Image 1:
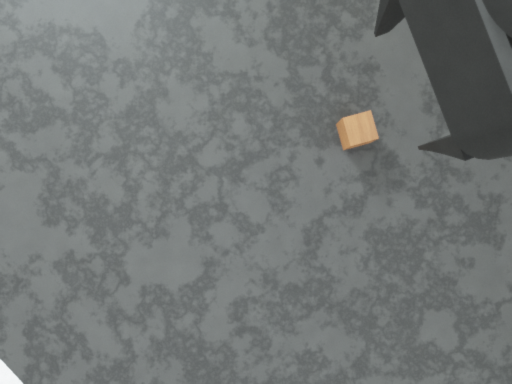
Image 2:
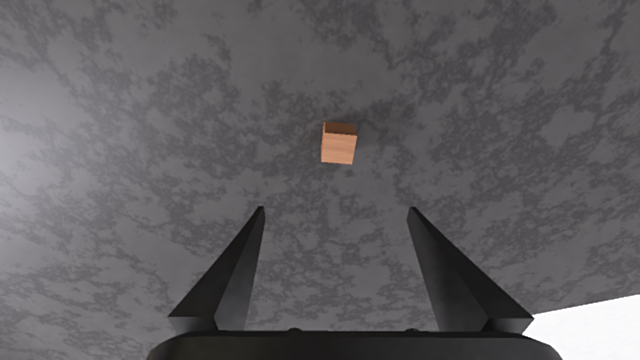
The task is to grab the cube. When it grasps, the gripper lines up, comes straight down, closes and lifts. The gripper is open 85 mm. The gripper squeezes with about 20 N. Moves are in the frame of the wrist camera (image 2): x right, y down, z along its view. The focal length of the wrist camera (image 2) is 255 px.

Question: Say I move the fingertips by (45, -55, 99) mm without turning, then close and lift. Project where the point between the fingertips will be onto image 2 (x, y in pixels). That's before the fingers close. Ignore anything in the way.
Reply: (375, 143)

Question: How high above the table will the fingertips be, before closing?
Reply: 13 mm

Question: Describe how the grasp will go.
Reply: A finger hits the cube on the way in.

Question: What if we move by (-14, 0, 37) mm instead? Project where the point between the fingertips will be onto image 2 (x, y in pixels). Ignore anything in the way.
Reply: (313, 206)

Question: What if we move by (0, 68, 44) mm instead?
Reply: (332, 293)

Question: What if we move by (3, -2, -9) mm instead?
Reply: (341, 210)
